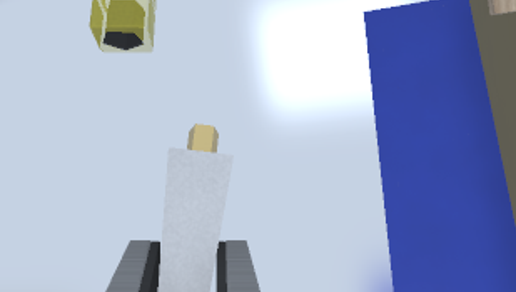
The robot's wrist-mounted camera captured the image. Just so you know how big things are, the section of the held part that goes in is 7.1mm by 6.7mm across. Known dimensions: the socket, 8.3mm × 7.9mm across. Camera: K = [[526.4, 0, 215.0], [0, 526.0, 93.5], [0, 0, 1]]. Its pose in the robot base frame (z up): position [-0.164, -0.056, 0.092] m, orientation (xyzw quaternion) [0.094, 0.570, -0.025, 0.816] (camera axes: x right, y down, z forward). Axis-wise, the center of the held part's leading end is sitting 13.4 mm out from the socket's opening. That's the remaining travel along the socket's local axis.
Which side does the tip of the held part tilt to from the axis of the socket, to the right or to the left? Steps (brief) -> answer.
Tip at (204,129)
30 mm back along its center line: (188,260)
If it were straight, that would be at (201,262)
The difference has a component of 13.8 px to the left
At about 4.67 px/mm, that's 13.8 / 4.67 = 3.0 mm
Its rear end leans asin(3.0 / 30) = 6° that way, so its tip points to the right
Answer: Right
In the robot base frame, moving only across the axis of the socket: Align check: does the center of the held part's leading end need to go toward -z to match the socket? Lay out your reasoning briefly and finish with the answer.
Move to the right ≈ -19.3 mm, along [0.44, 0.10, -0.89]
Move further from the camera ≈ -17.1 mm, along [0.87, 0.18, 0.45]
z: -19.3 × -0.89 + -17.1 × 0.45 = 9.5 mm
Answer: No
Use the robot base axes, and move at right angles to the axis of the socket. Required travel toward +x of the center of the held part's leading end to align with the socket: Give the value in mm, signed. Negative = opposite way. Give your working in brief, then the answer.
Move to the right ≈ -19.3 mm, along [0.44, 0.10, -0.89]
Move further from the camera ≈ -17.1 mm, along [0.87, 0.18, 0.45]
x: -19.3 × 0.44 + -17.1 × 0.87 = -23.4 mm
Answer: -23.4
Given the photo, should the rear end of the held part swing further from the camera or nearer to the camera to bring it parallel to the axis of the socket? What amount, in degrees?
Further, 4 degrees
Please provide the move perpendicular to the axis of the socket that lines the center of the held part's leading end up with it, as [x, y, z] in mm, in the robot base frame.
[-23.5, -5.1, 9.4]
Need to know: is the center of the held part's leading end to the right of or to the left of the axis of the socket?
Right
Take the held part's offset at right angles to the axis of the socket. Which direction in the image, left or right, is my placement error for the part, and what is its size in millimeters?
Right, 19.3 mm
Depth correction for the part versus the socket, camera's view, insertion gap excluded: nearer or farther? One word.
nearer
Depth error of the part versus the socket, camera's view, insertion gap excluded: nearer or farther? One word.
farther
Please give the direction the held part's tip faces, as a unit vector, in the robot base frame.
[0.31, -0.95, -0.07]
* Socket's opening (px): (122,40)
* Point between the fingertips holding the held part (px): (188,271)
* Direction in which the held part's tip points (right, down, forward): [0.11, -0.89, 0.44]
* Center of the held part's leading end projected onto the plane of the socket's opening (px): (205,77)
